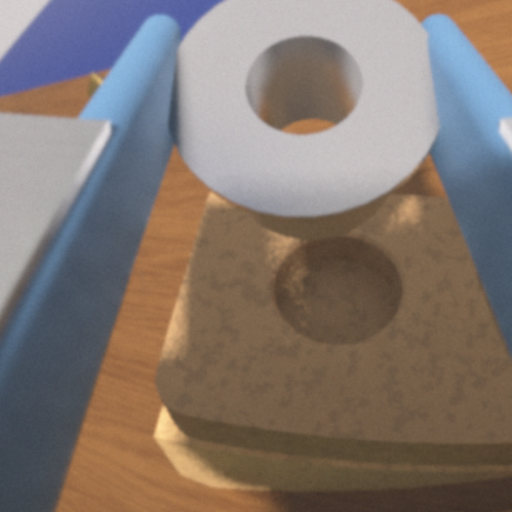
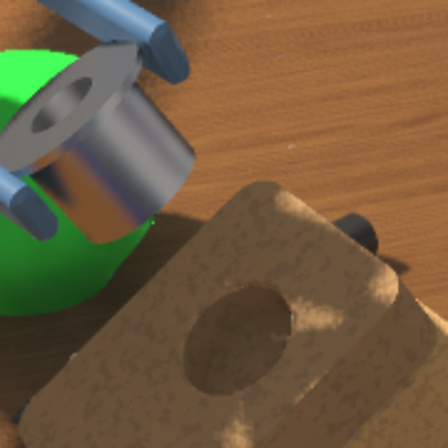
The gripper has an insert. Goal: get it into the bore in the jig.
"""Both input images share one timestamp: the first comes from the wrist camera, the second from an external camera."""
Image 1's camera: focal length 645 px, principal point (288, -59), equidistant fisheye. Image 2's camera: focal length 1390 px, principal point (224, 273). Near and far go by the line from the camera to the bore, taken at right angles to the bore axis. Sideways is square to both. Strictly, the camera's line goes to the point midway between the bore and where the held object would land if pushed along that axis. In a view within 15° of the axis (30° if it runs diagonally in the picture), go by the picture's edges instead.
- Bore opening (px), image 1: (338, 286)
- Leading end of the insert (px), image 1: (312, 160)
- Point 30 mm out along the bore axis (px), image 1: (347, 213)
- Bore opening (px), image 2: (234, 337)
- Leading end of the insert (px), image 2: (139, 192)
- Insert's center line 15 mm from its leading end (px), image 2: (94, 142)
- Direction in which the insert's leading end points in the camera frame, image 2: [0.60, 0.67, 0.44]
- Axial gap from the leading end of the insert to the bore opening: 47.8 mm
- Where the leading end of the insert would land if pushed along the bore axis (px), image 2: (251, 312)
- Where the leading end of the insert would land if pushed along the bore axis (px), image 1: (306, 289)
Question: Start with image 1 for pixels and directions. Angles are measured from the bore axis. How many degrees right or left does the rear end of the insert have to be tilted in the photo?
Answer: 3° right.
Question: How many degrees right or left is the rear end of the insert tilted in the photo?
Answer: 3° left.
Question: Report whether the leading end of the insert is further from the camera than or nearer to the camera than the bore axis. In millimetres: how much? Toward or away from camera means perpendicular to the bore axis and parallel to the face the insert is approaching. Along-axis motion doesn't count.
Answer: 1.5 mm nearer
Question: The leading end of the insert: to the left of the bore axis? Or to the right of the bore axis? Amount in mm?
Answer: 7.2 mm left
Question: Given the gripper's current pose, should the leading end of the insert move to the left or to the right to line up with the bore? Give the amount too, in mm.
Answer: 7.2 mm right
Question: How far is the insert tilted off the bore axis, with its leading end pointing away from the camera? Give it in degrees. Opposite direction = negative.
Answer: 15
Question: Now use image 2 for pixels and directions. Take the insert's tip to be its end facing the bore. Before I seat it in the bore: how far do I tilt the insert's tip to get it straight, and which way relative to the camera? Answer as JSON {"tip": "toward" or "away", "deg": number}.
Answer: {"tip": "away", "deg": 15}
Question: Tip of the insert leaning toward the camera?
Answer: Yes
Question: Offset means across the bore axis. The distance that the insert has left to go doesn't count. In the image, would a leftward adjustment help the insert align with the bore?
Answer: Yes
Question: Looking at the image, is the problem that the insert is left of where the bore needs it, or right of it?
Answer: It's right of it.
